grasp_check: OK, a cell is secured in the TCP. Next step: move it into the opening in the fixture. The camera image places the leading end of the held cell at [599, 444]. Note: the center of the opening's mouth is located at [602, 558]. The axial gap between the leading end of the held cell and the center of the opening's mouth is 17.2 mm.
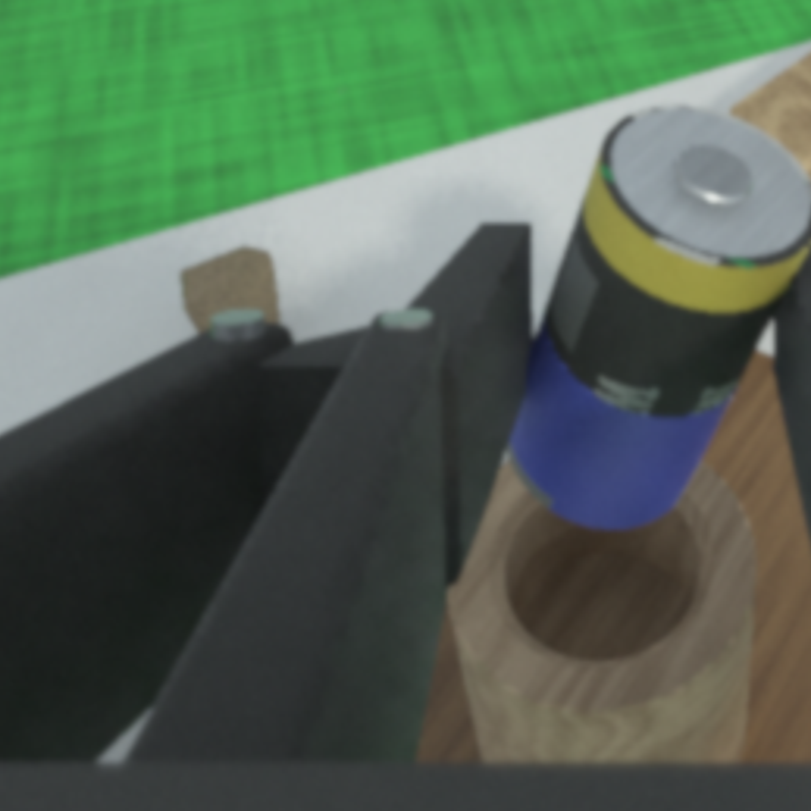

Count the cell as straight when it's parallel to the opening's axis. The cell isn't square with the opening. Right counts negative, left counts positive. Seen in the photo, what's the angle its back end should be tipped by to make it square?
16.9°
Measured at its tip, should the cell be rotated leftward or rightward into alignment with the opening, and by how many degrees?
Rightward, 16.9°
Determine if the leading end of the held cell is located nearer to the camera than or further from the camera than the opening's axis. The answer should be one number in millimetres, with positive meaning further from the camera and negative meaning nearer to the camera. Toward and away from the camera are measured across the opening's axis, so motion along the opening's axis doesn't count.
6.4
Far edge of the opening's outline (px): [596, 473]
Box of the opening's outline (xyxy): [502, 473, 700, 653]
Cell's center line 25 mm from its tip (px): [650, 324]
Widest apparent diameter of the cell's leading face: 192 px
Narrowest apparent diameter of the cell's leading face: 156 px
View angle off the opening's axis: 31.4°
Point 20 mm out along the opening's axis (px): [596, 473]
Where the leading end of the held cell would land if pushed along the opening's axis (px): [603, 517]
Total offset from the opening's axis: 6.4 mm
